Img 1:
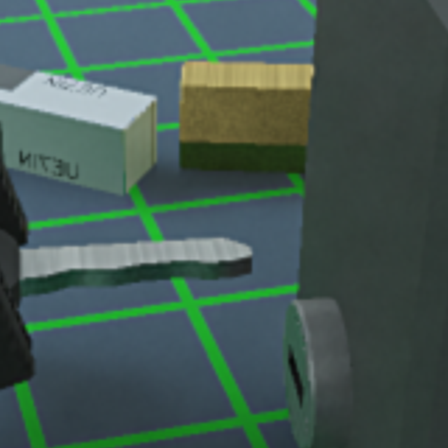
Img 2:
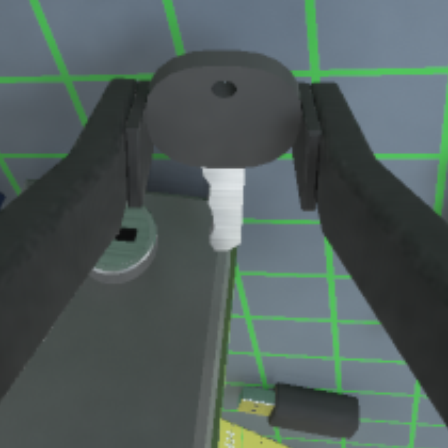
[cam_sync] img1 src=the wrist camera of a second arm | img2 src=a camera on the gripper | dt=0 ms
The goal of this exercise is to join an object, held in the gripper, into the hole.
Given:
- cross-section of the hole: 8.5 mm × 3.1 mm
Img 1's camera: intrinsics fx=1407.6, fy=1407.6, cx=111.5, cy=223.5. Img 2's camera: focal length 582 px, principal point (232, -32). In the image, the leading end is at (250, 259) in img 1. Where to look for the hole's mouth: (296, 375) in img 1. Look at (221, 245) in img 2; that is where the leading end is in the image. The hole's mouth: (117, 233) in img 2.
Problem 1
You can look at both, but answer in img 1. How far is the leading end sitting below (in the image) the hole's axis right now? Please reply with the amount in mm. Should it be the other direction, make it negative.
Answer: -14.0
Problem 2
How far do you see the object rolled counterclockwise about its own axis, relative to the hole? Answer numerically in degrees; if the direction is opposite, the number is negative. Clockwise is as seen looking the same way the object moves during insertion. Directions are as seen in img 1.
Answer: 6
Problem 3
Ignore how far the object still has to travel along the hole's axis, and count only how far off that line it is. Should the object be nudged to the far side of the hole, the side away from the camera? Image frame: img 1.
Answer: No
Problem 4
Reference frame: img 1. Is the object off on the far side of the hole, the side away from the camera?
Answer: Yes
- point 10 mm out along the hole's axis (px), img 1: (208, 380)
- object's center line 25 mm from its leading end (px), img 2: (222, 173)
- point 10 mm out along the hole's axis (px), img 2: (112, 207)
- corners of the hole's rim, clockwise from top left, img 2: (99, 224), (138, 229), (134, 242), (95, 238)
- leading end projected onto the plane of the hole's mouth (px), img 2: (221, 249)
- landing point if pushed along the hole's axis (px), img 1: (263, 259)
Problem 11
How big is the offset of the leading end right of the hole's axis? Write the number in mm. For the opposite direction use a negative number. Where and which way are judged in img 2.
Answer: 21.8
